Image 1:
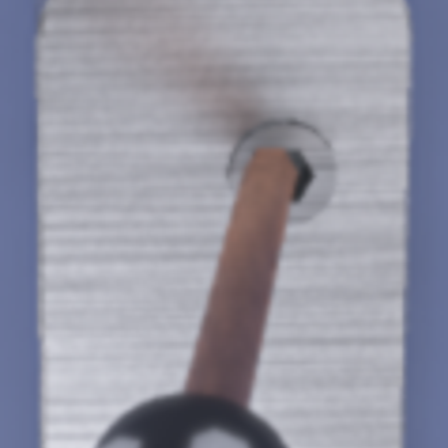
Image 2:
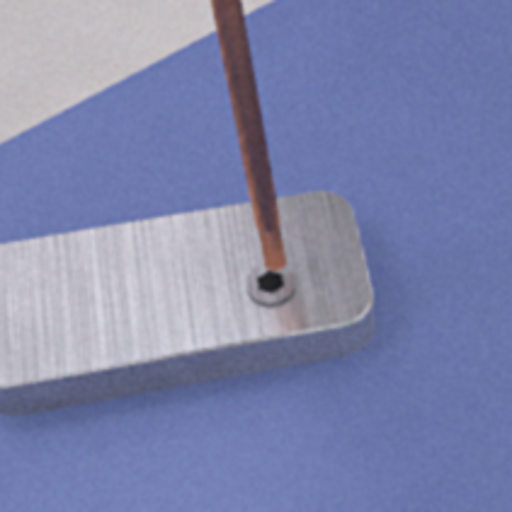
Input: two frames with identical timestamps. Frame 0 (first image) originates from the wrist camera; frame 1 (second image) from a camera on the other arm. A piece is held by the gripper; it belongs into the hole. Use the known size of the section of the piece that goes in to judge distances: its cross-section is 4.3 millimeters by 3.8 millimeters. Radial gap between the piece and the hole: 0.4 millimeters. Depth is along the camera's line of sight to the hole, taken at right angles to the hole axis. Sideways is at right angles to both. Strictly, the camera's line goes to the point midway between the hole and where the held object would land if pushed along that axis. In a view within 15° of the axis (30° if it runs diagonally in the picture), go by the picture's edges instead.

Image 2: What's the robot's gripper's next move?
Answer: Swing the piece's rear end 9° toward the viewer, pivoting on its tip. Move the piece 1.5 mm to the left and 1.4 mm toward the viewer. Then slide it straight in.
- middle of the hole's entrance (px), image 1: (283, 176)
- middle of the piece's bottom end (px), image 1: (270, 170)
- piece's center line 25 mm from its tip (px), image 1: (248, 263)
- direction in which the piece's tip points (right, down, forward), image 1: [0.16, -0.26, 0.95]
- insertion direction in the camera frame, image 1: [0.00, -0.27, 0.96]
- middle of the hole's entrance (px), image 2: (270, 282)
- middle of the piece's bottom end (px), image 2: (275, 263)
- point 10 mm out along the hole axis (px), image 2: (263, 249)
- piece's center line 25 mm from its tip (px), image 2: (255, 155)
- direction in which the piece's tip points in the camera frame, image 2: [0.02, 0.61, 0.79]
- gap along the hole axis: 3.2 mm
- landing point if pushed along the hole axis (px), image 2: (277, 274)
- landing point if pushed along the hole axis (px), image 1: (266, 159)
